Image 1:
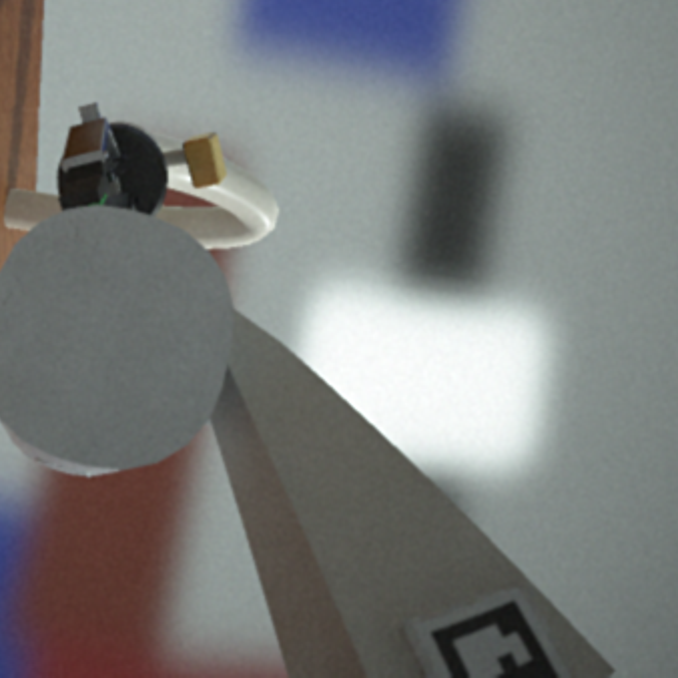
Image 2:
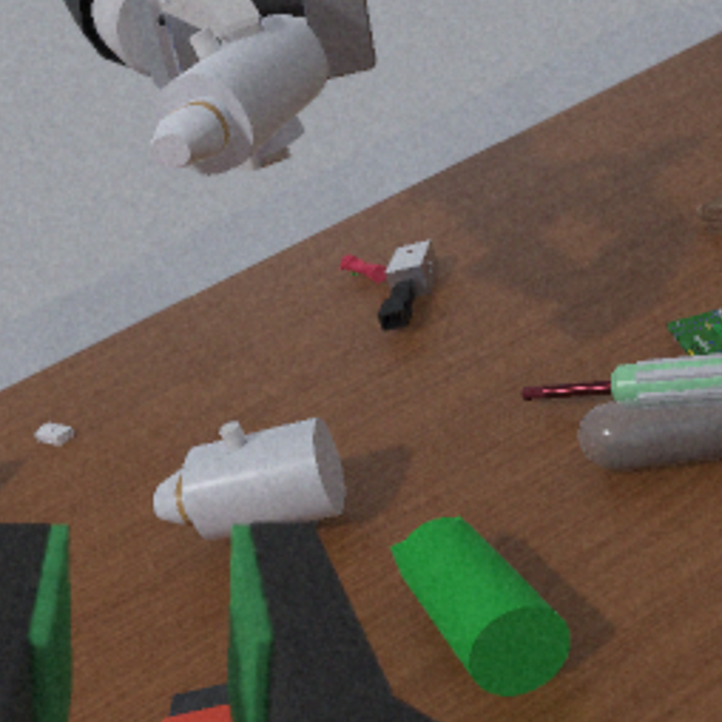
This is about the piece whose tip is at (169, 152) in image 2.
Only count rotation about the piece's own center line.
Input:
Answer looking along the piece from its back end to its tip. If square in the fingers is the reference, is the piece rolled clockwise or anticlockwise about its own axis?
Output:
clockwise
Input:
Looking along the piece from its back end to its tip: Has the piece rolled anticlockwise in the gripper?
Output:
no
